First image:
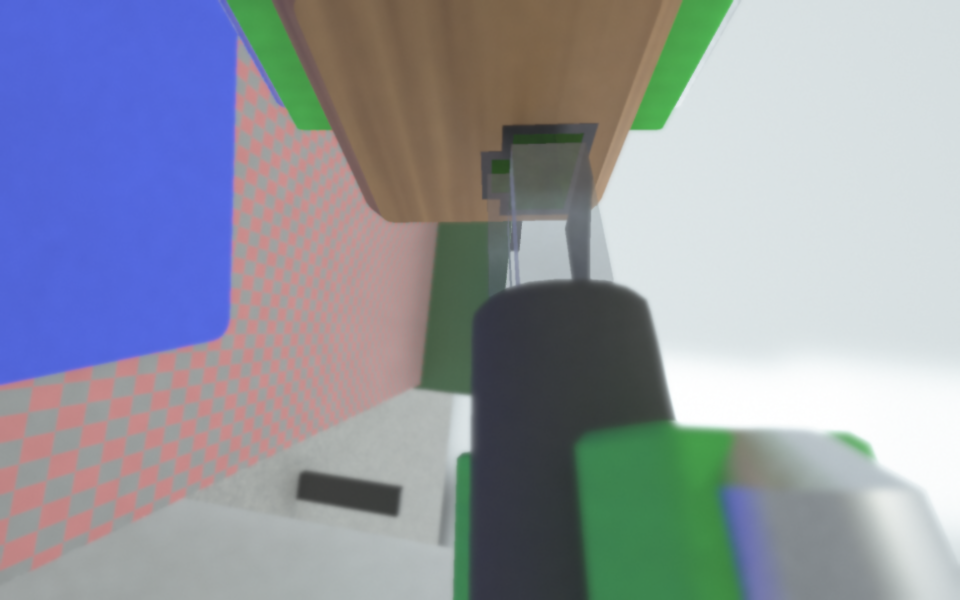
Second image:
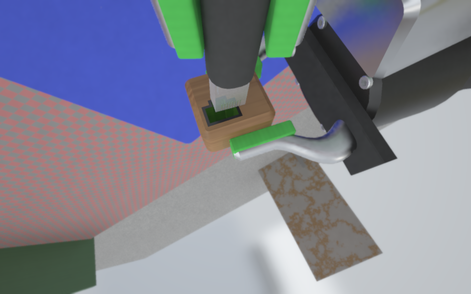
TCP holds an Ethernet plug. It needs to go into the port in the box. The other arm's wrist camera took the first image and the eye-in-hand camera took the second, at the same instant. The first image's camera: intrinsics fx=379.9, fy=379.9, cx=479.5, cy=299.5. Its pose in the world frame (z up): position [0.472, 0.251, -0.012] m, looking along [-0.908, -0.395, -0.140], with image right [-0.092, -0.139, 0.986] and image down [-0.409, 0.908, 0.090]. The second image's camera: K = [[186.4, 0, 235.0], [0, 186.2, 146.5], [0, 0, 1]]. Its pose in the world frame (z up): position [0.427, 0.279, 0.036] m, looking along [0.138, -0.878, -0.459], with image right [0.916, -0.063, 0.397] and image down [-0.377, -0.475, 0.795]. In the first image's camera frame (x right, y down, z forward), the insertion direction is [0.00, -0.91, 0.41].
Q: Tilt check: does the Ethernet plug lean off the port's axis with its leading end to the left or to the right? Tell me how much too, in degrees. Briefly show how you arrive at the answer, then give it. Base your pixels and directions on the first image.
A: Leading end at [541, 190]
30 mm back along its center line: [578, 533]
If it were straight, that would be at [569, 529]
The difference has a component of 8.5 px to the right
At about 15.34 px/mm, that's 8.5 / 15.34 = 0.6 mm
Its back end leans asin(0.6 / 30) = 1° that way, so its leading end points to the left
So: 1° left
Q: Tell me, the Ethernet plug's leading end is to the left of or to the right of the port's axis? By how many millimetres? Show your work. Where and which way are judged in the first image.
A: Leading end at [541, 190], port at [541, 176]
Gap along the axis ≈ 4.5 mm
Pushed straight in, it lands at [538, 156]
Its miss has a component of 1.4 px to the left
Scale that way ≈ 9.19 px/mm
Offset = 1.4 / 9.19 = 0.2 mm
So: 0.2 mm left
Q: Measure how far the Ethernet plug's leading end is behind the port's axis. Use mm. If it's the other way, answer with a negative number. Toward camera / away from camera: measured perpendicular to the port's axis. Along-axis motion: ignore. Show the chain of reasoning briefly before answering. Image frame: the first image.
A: The first image: leading end at [541, 190], port at [541, 176]
The second image: leading end at [227, 101], port at [221, 111]
Let g be the gap along the axis, d the offset away from the first image's camera, and s the offset to the right in the first image
s ≈ -0.2 mm
In the first image it looks 1.4 mm out along the axis: 0.75 g + 0.67 d = 1.4
In the second image it looks 2.7 mm across the axis (right is positive): -0.93 d + 0.37 s = 2.7
Solving: g = 4.5 mm, d = -3.0 mm
So: -3.0
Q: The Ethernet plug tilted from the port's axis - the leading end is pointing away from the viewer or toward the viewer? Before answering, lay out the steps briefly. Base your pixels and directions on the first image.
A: If it were straight, the Ethernet plug would be seen about 50° from end-on
It's seen about 45° from end-on
Its back end leans 50 - 45 = 5° toward the viewer, so its leading end points away from the viewer
So: away
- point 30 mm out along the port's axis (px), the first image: [565, 461]
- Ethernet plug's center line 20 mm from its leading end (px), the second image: [230, 58]
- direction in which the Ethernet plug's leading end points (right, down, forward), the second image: [-0.08, 0.39, 0.92]
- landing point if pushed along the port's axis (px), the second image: [228, 108]
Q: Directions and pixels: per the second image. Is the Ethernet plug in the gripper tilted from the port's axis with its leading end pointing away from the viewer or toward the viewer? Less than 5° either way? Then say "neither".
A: neither
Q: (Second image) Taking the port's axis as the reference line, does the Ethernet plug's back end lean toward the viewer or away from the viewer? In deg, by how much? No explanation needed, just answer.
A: 1° away
